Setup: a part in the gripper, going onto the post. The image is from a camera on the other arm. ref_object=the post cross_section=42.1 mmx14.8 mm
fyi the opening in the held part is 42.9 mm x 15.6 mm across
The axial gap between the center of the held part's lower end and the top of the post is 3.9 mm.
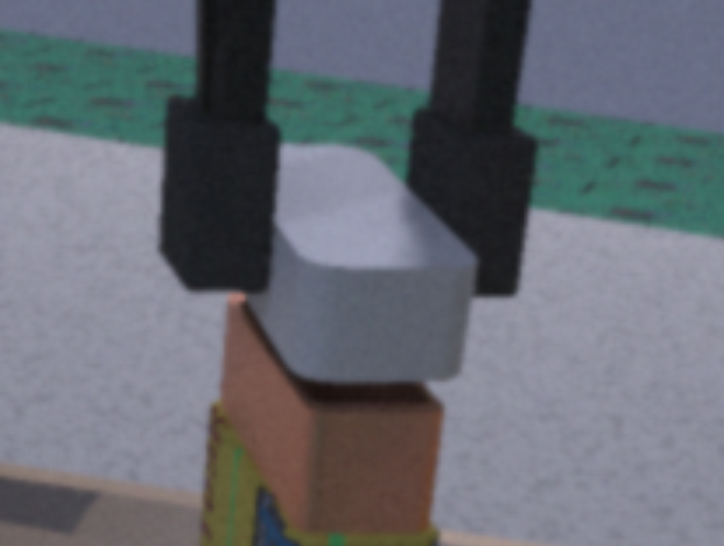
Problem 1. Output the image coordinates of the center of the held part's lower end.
[328, 306]

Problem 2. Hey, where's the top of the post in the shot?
[328, 348]

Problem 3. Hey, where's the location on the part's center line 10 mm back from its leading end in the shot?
[337, 218]

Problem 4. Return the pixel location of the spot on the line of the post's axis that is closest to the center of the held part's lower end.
[331, 314]

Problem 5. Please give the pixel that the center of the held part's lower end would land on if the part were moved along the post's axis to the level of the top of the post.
[325, 339]

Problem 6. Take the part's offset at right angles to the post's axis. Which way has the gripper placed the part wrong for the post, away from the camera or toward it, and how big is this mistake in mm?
Away from the camera, 3 mm.

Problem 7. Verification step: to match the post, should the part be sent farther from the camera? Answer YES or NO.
NO

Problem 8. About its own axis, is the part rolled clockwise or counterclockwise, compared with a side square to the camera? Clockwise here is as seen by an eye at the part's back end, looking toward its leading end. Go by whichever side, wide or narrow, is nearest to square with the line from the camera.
counterclockwise

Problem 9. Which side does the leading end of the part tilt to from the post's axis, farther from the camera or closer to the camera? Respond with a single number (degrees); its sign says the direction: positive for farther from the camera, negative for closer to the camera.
+3

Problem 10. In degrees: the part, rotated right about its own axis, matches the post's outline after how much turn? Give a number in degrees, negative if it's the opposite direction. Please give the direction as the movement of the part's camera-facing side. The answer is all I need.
0

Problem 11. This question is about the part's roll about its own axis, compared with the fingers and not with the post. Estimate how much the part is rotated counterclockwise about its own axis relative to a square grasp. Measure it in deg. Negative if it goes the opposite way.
0
